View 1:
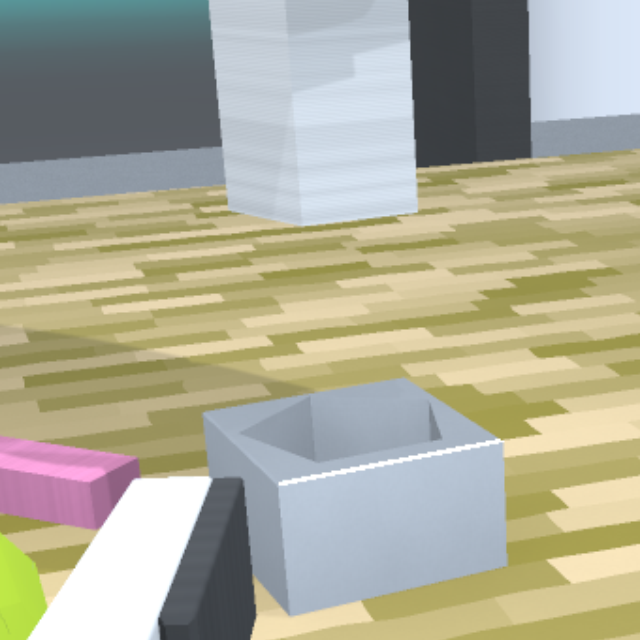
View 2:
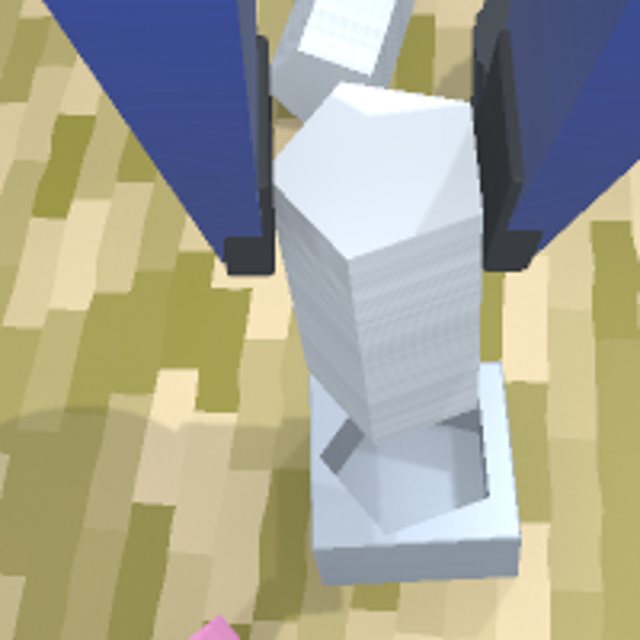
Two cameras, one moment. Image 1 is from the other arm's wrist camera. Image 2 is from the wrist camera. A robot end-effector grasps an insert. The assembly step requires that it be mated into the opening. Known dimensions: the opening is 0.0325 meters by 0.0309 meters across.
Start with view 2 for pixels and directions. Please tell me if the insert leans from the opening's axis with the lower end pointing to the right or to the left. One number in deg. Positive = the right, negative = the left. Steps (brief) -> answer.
Lower end at [398, 363]
50 mm back along its center line: [381, 177]
If it were straight, that would be at [380, 178]
The difference has a component of 0.7 px to the right
At about 7.78 px/mm, that's 0.7 / 7.78 = 0.1 mm
Its upper end leans asin(0.1 / 50) = 0° that way
Answer: 0
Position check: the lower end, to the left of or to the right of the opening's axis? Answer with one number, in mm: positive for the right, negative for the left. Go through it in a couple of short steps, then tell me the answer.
Lower end at [398, 363], opening at [410, 451]
Gap along the axis ≈ 34.3 mm
Pushed straight in, it lands at [407, 451]
Its miss has a component of 2.9 px to the left
Scale that way ≈ 5.36 px/mm
Offset = 2.9 / 5.36 = 0.5 mm
Answer: -0.5
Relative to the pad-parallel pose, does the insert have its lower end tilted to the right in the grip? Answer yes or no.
Yes
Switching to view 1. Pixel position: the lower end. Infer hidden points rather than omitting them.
[330, 205]
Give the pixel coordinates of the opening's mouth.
[347, 424]
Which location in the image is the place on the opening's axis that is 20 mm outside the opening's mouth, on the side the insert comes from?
[338, 300]
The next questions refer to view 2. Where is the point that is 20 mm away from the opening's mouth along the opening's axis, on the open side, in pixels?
[405, 403]
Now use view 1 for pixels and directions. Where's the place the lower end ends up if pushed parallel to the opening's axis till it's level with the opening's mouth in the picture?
[346, 423]
